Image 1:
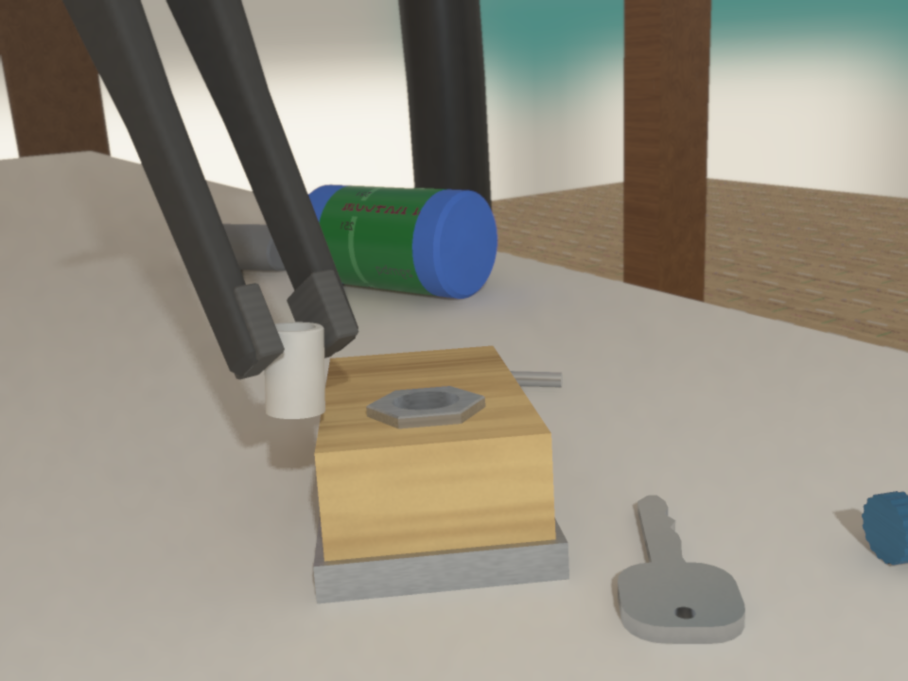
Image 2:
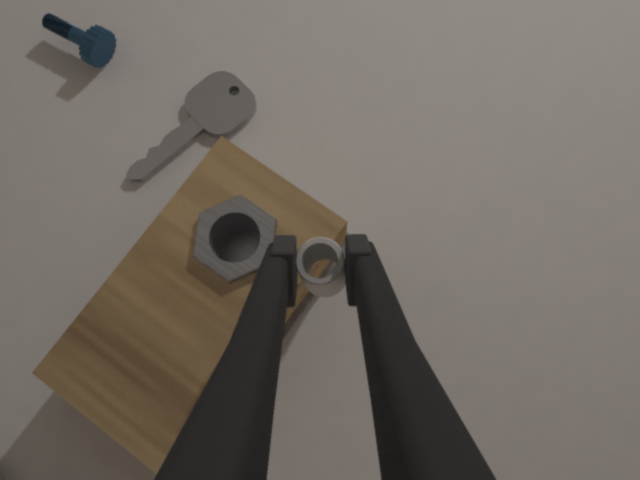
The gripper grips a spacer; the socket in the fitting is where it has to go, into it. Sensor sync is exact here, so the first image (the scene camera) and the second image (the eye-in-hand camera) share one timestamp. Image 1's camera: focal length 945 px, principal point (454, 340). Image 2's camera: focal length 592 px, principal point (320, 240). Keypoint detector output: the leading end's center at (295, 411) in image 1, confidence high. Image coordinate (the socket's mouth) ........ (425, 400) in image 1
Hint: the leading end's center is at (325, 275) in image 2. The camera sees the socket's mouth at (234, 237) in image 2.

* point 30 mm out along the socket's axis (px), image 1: (416, 266)
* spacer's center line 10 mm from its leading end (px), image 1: (294, 365)
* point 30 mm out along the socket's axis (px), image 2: (213, 208)
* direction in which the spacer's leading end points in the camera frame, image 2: [0.08, 0.26, 0.96]
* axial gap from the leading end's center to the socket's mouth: 1.6 mm
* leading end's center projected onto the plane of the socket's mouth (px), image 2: (325, 276)
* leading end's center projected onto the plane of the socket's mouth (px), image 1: (296, 418)
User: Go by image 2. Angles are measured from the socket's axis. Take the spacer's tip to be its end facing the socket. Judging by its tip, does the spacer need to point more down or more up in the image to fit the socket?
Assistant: up
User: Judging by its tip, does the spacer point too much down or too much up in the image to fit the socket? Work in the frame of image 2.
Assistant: down
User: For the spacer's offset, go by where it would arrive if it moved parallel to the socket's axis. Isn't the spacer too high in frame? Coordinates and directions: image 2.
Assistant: No
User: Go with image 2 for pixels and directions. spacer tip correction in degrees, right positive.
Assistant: -3
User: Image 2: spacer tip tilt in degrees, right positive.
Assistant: 3
